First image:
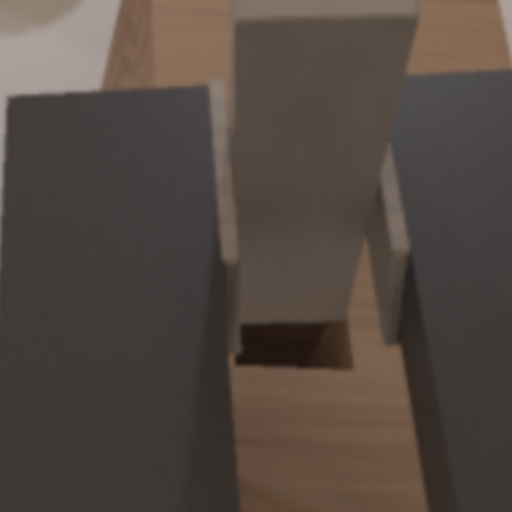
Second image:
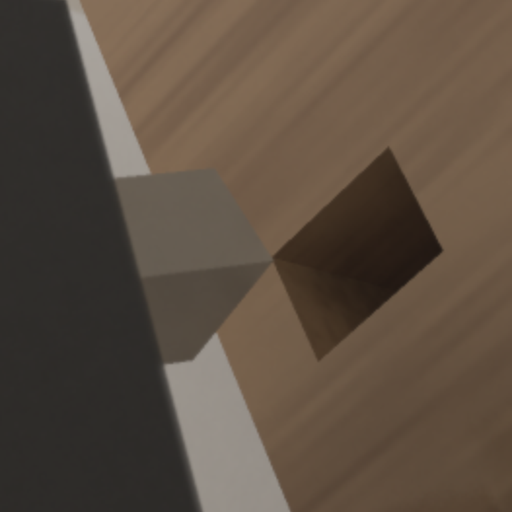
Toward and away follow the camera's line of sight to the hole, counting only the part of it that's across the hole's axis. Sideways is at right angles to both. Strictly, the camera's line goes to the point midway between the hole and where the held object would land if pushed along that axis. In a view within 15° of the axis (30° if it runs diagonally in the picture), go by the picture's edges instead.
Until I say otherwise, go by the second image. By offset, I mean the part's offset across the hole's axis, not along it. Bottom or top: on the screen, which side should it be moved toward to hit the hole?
top

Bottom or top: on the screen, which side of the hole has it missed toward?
bottom

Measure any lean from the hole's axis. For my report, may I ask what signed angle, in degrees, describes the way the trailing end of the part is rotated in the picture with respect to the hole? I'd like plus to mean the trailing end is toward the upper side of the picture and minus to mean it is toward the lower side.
-16.7°

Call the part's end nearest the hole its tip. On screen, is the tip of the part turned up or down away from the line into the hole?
up

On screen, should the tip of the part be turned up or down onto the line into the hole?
down

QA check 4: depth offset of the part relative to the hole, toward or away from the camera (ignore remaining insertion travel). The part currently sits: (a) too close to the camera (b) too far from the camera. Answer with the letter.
b
